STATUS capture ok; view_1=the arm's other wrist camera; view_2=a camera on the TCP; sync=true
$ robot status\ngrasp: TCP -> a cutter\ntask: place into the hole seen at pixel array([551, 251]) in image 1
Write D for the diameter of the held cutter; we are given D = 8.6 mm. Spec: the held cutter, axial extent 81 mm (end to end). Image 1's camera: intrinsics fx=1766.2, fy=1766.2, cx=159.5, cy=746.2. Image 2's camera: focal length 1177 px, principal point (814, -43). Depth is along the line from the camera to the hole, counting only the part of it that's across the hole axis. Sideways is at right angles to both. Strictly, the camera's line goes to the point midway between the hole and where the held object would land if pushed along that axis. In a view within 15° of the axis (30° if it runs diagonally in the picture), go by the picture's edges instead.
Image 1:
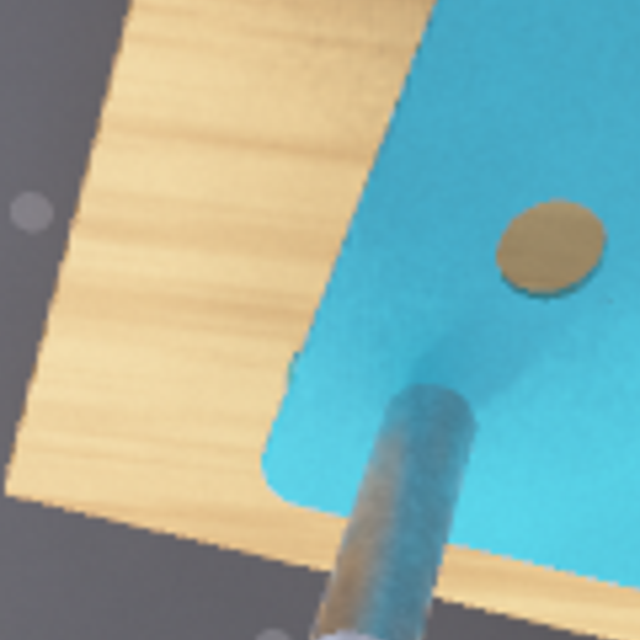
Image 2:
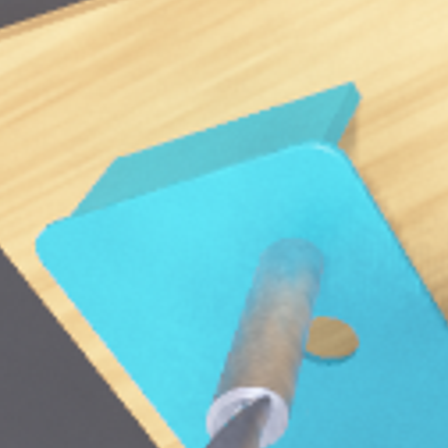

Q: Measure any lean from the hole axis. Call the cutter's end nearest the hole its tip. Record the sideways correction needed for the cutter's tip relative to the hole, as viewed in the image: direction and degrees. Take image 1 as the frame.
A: Left, 14°
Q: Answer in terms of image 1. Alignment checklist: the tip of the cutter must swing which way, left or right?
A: left
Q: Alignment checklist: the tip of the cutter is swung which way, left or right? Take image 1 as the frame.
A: right
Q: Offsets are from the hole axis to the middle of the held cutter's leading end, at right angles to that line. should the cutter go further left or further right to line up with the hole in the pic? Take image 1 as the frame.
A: further right
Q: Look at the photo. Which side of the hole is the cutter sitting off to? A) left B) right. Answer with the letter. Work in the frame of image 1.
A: A
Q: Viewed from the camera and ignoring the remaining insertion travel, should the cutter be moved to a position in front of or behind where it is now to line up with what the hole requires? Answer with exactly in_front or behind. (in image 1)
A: in_front
